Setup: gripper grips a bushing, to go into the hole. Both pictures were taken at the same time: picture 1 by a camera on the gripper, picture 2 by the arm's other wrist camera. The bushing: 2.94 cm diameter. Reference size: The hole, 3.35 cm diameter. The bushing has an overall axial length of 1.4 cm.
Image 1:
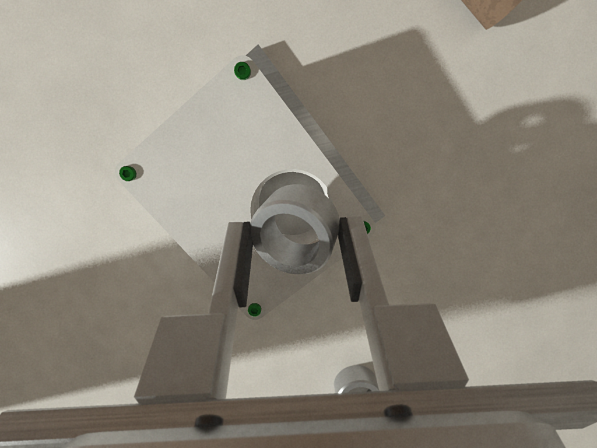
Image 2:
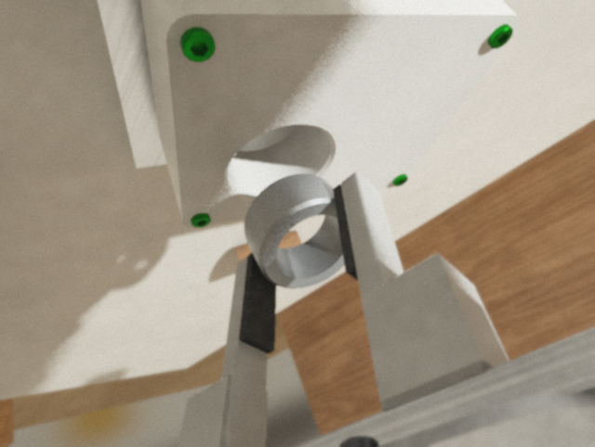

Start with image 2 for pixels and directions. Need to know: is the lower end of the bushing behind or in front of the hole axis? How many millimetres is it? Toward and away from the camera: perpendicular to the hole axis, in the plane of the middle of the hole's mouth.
1.2 mm behind
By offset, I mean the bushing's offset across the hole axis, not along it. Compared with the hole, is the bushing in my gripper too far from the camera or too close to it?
It's too far from the camera.
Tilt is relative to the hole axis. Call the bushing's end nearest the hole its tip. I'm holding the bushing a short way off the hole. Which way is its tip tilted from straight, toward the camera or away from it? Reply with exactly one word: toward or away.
away
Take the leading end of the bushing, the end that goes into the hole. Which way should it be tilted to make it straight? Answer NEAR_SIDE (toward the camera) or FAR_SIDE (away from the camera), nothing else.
NEAR_SIDE
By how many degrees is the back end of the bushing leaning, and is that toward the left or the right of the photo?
8°, toward the right.
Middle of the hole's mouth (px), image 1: (292, 211)
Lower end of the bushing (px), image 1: (300, 221)
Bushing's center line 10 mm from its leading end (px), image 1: (292, 234)
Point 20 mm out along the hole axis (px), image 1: (292, 222)
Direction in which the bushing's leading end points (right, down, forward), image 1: [0.29, -0.48, 0.83]
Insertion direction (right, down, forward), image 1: [-0.02, -0.23, 0.97]
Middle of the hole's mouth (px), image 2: (282, 167)
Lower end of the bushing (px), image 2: (293, 219)
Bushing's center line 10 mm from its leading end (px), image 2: (307, 239)
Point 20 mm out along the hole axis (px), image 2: (305, 221)
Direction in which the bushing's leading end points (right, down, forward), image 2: [-0.40, -0.55, 0.73]
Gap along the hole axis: 17.1 mm
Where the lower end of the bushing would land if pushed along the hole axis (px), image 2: (273, 173)
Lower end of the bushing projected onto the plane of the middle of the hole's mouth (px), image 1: (299, 212)
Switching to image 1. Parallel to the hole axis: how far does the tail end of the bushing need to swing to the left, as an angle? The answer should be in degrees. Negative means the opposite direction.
-18
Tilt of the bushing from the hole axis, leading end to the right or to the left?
Right
